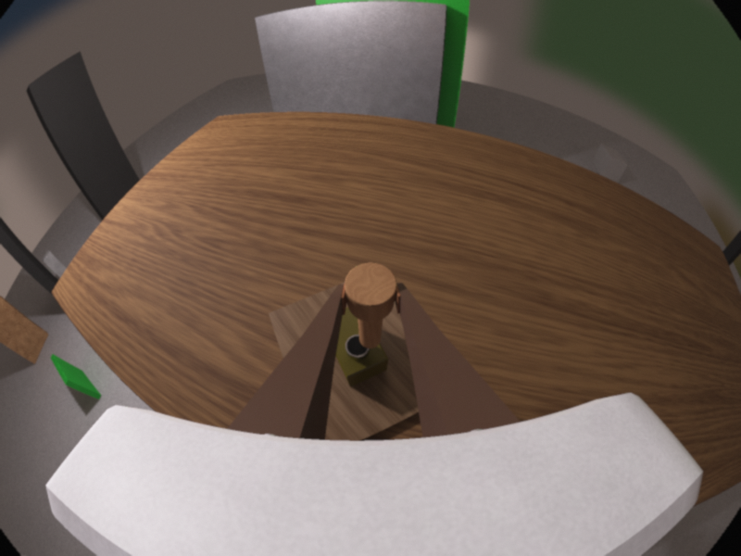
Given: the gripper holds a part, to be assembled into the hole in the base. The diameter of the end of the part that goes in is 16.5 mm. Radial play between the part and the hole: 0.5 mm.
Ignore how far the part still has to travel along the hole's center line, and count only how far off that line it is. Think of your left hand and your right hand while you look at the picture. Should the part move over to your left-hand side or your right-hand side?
It should move over to the left-hand side.
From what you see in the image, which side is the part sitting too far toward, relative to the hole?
The right
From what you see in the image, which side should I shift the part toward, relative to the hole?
The left
